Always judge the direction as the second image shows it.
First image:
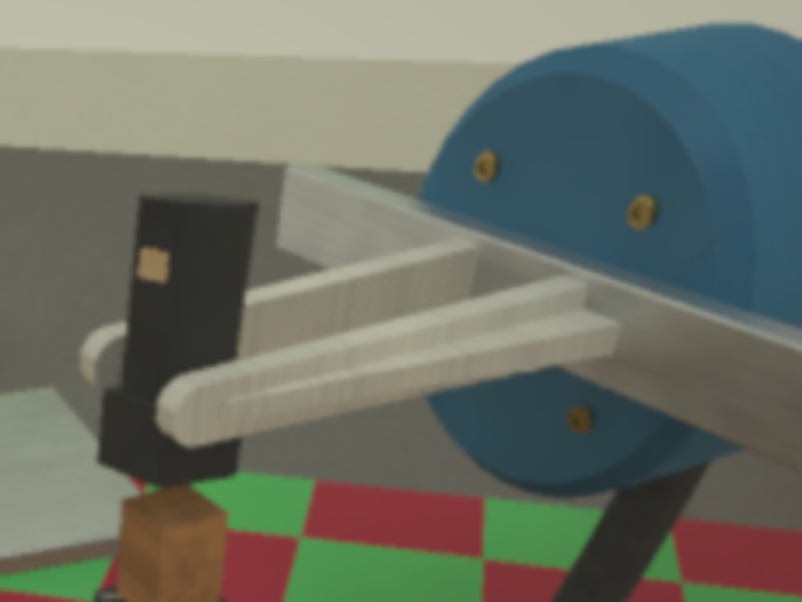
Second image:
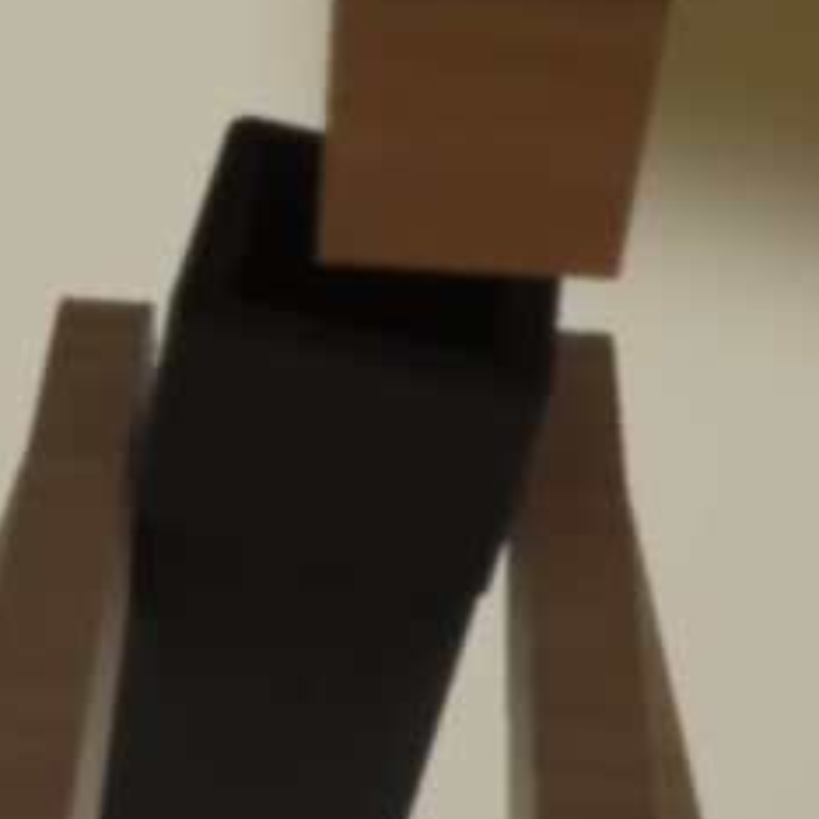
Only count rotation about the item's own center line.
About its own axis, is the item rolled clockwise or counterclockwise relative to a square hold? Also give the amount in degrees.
6° clockwise
